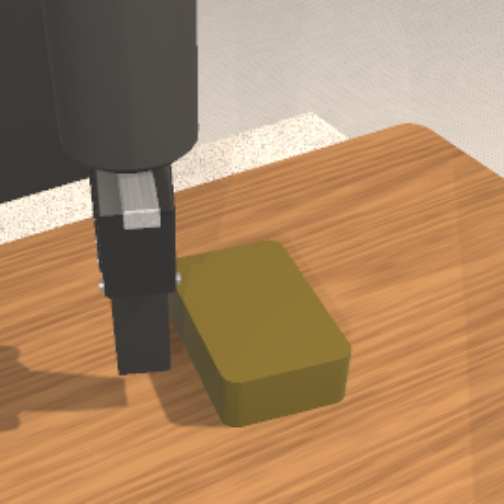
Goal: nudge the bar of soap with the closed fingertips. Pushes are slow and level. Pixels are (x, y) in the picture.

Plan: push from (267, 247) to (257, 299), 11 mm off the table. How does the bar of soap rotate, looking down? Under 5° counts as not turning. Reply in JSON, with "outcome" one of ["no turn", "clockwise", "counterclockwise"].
{"outcome": "no turn"}
